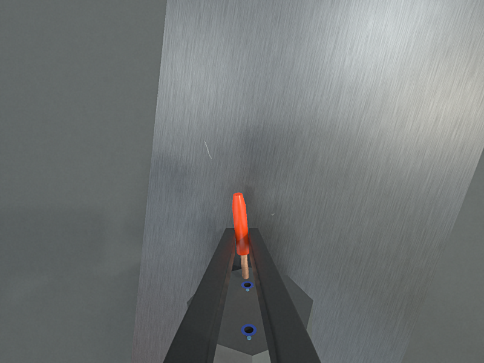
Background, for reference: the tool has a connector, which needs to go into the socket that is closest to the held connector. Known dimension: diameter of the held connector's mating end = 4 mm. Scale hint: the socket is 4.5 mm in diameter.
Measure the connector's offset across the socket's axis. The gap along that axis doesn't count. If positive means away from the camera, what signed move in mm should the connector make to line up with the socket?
-3 mm
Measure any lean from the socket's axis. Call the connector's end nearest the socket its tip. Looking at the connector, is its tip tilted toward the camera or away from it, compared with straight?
away
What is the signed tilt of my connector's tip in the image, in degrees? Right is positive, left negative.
4°
